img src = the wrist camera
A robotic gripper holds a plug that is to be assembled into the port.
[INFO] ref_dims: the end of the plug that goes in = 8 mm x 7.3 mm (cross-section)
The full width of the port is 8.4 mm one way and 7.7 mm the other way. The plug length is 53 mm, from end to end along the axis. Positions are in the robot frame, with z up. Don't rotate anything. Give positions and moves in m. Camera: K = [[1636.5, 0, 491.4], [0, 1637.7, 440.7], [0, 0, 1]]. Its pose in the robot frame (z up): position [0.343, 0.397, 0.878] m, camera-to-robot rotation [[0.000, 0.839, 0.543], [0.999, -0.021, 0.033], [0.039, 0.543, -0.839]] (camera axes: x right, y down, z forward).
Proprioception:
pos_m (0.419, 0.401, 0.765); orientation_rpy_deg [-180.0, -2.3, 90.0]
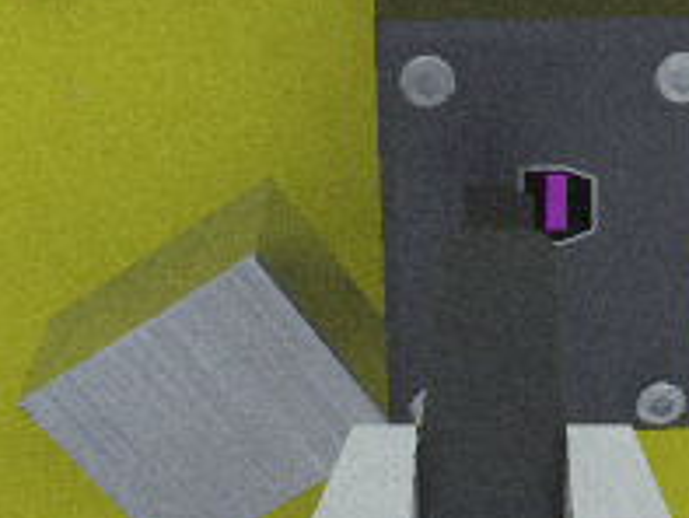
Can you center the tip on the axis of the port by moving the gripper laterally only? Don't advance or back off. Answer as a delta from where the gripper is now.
(0.002, 0.007, 0.000)

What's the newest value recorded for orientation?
[-180.0, -2.3, 90.0]

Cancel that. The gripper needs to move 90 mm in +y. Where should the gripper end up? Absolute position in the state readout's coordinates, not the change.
(0.419, 0.491, 0.765)
